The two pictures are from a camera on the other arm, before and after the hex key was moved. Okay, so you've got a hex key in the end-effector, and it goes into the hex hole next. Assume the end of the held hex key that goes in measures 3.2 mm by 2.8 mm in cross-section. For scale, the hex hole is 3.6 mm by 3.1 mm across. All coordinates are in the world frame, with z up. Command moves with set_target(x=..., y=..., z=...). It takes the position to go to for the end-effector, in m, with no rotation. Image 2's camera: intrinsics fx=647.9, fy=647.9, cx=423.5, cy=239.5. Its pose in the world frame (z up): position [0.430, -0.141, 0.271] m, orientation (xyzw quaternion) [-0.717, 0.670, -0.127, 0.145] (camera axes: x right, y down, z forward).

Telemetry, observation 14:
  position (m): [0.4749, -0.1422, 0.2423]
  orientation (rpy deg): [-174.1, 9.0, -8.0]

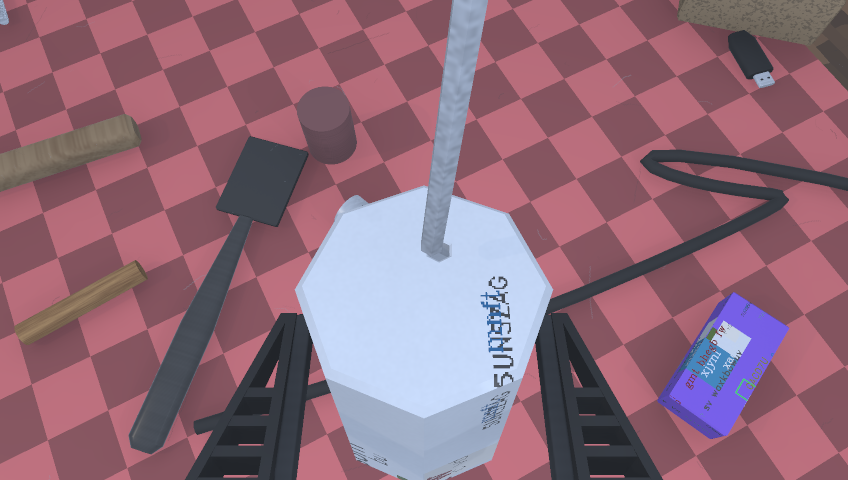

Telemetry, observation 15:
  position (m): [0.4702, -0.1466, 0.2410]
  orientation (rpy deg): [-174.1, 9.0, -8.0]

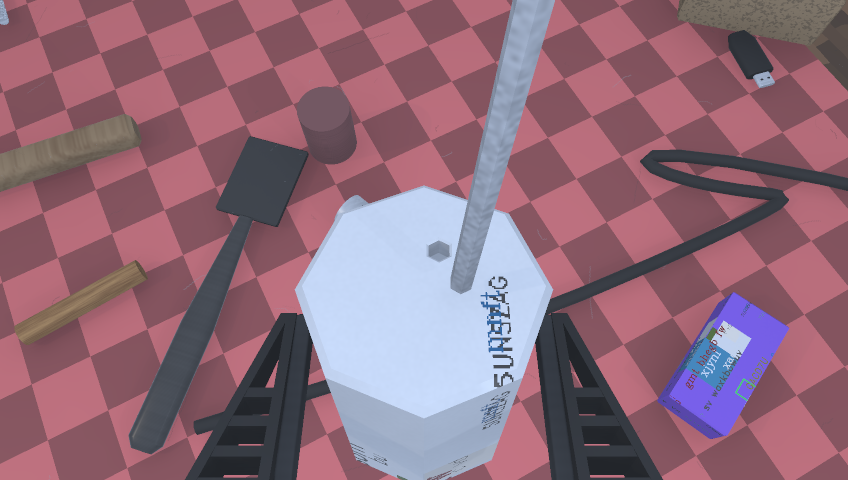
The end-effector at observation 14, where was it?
[0.4749, -0.1422, 0.2423]
